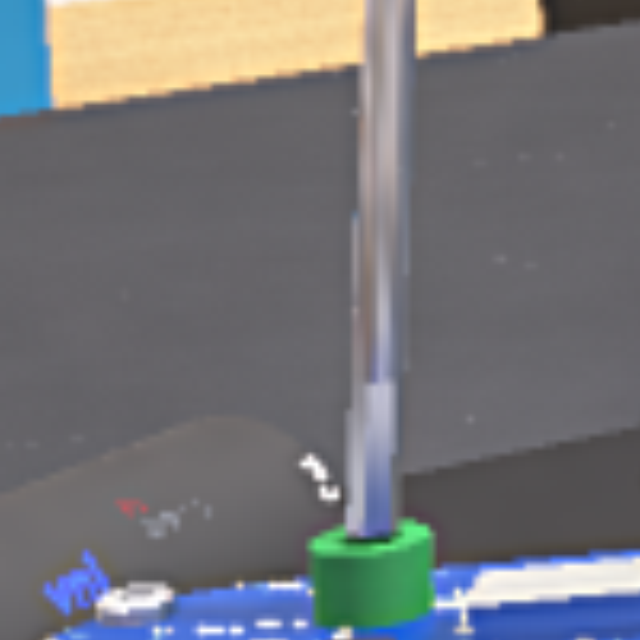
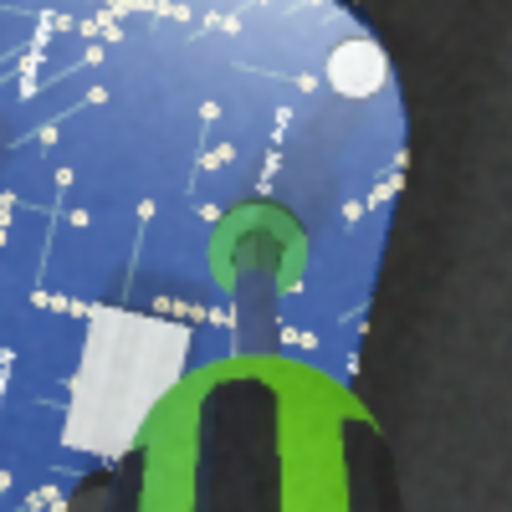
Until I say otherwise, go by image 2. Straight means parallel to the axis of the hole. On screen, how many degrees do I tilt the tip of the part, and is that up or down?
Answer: 5°, down

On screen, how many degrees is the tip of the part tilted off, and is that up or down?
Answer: 5°, up
